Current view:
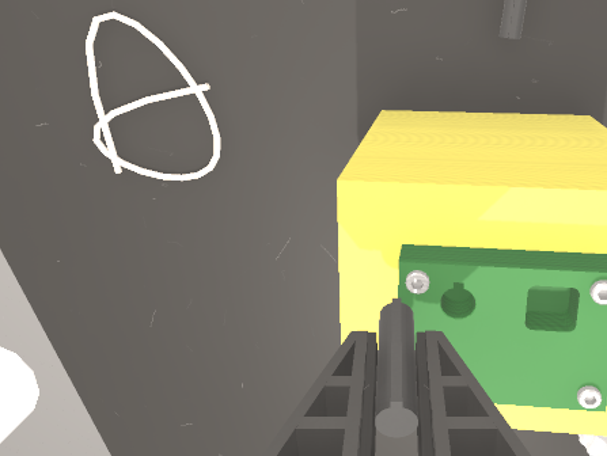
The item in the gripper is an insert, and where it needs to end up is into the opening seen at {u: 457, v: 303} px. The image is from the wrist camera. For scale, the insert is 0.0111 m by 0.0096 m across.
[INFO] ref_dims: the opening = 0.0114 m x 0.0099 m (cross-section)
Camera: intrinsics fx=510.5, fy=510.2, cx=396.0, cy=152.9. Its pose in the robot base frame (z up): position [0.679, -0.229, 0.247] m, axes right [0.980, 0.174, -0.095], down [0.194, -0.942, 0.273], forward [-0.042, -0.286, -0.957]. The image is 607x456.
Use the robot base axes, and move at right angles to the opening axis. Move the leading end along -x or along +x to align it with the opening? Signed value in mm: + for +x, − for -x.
16
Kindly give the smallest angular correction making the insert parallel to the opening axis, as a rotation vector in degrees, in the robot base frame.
[-7, -7, 0]
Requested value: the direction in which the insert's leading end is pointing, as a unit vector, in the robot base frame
[-0.12, 0.12, -0.99]
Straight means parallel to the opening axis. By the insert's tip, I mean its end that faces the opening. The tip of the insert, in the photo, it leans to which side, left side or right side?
left
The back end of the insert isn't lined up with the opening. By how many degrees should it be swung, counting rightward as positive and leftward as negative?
-6°
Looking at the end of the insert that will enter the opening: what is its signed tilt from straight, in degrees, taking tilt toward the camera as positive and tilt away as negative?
8°
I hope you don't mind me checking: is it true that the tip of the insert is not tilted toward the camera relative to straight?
No
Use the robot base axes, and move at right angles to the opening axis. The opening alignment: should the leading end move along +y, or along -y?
+y
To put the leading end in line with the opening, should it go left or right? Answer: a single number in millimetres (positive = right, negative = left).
17
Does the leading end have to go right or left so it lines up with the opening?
right
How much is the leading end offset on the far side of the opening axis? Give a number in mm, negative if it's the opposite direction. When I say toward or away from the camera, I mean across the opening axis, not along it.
3
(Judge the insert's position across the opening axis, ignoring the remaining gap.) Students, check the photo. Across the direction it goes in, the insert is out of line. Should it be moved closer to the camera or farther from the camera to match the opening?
Closer
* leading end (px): (396, 315)
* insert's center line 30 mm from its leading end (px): (396, 407)
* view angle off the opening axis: 32°
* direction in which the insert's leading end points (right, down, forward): [0.00, -0.41, 0.91]
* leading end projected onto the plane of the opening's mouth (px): (397, 308)
